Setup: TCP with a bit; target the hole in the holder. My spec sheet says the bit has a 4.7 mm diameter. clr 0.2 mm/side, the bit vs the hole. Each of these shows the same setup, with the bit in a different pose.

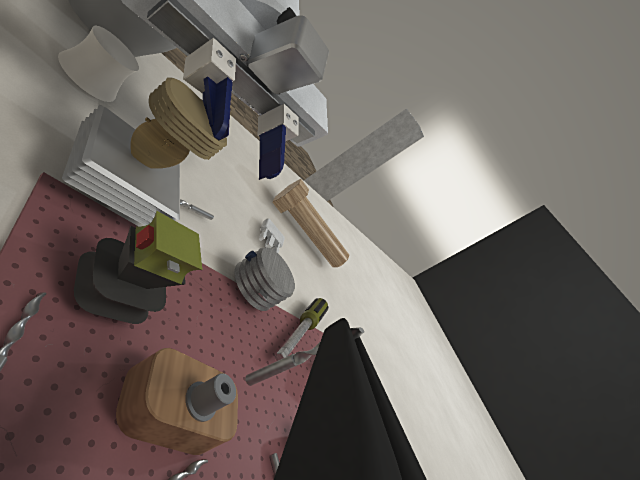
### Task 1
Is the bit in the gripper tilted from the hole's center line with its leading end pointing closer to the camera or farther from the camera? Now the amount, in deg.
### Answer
2° farther
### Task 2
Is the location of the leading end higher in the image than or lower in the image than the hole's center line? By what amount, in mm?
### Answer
2 mm lower
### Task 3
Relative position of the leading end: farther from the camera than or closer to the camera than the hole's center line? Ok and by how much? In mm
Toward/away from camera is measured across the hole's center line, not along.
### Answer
8 mm closer
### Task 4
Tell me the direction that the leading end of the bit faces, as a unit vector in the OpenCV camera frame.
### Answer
[-0.83, 0.47, 0.32]
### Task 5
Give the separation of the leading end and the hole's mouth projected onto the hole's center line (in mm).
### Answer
18

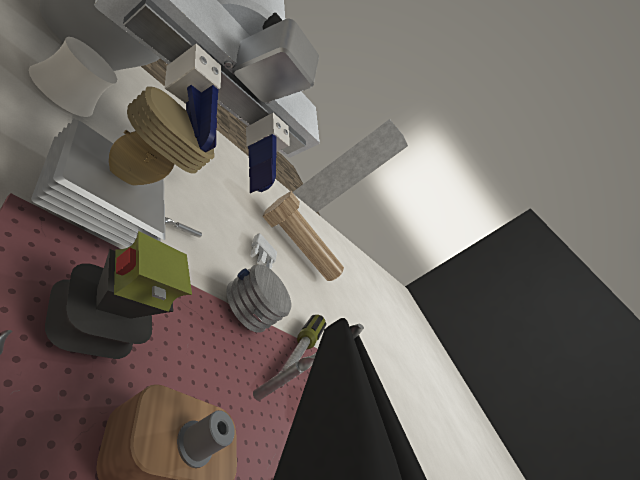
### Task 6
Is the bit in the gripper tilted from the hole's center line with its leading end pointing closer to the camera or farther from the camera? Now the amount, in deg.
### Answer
4° farther
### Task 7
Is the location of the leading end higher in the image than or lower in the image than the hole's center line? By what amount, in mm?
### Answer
4 mm higher
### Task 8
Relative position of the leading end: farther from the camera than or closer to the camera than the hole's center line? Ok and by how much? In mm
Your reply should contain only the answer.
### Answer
6 mm farther
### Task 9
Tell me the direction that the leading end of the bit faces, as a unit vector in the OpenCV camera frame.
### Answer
[-0.76, 0.59, 0.28]
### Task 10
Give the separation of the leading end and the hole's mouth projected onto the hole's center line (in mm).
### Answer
16

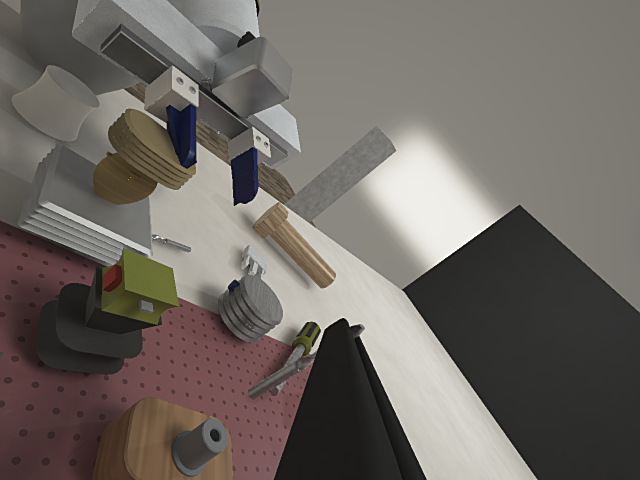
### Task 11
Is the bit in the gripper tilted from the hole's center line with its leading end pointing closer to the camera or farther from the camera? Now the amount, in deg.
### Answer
0°
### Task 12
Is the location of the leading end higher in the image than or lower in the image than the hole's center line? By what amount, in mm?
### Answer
5 mm higher
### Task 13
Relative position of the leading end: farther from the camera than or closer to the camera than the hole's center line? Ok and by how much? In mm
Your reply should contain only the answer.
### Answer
1 mm farther
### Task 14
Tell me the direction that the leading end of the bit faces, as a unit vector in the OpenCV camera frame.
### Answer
[-0.80, 0.56, 0.22]
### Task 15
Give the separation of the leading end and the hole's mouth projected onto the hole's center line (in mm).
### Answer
22
